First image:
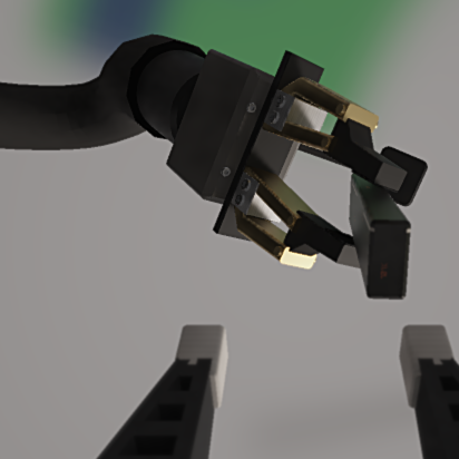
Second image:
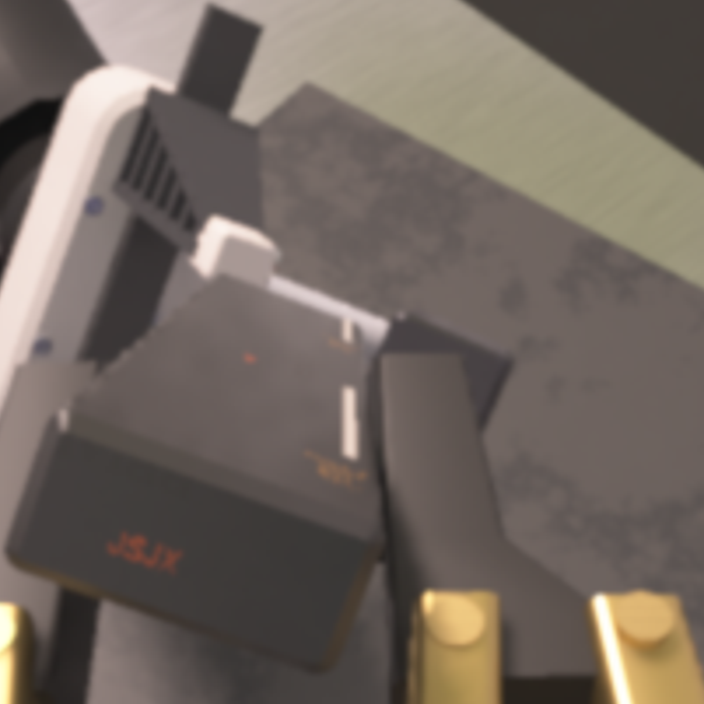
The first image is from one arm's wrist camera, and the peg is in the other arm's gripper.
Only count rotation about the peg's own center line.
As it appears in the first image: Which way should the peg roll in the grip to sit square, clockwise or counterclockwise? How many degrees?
22° clockwise
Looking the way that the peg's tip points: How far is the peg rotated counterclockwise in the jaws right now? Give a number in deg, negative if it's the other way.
-22
